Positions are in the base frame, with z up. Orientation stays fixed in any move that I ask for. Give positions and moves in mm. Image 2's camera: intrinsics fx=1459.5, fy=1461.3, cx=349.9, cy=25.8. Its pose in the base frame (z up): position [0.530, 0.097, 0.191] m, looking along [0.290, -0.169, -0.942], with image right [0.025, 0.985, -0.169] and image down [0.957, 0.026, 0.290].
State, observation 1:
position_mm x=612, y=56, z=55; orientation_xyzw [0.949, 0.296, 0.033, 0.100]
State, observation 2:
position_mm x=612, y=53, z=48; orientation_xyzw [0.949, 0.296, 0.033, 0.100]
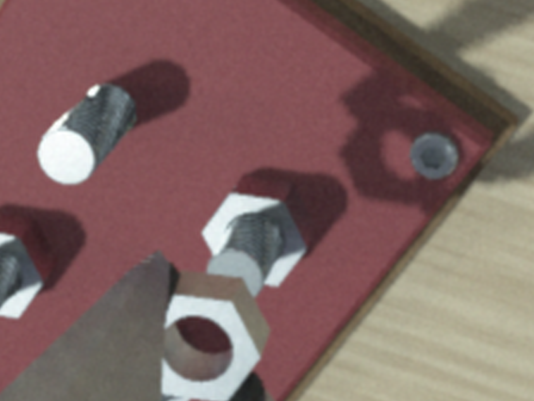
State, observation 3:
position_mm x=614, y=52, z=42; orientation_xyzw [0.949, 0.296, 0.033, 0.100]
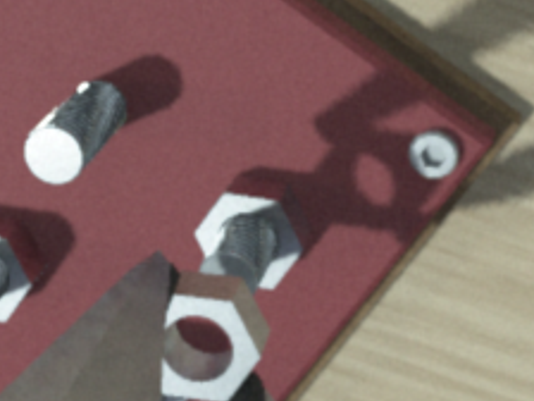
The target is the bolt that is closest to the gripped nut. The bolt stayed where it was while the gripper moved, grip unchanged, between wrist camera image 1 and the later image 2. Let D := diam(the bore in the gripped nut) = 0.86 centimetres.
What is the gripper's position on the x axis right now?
614 mm
